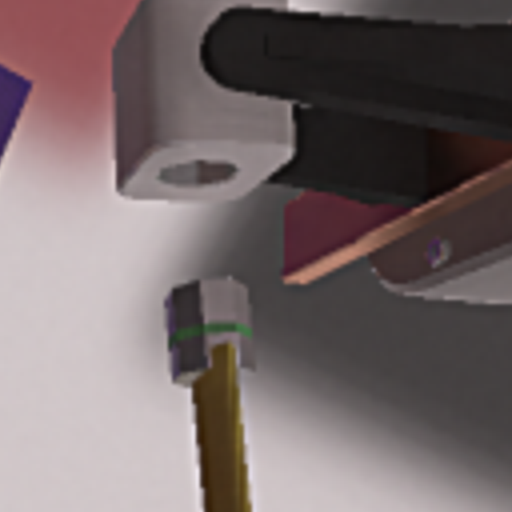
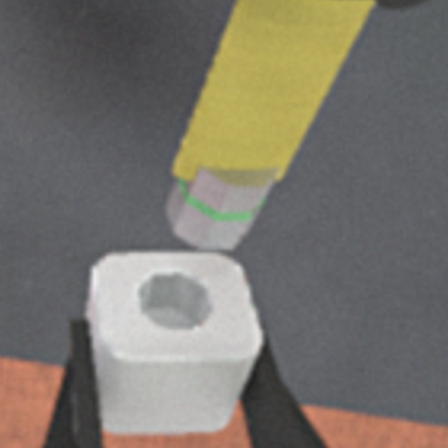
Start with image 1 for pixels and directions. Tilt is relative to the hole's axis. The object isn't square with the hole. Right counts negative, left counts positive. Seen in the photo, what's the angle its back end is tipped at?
-3°
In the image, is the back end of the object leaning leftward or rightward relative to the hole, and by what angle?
Rightward, 3°
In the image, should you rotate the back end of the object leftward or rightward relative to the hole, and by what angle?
Leftward, 3°
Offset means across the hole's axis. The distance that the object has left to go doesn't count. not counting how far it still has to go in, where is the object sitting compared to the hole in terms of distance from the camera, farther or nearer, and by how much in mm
nearer, 2 mm
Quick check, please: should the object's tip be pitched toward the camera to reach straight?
Yes
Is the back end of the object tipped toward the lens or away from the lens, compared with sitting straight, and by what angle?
Toward the lens, 6°
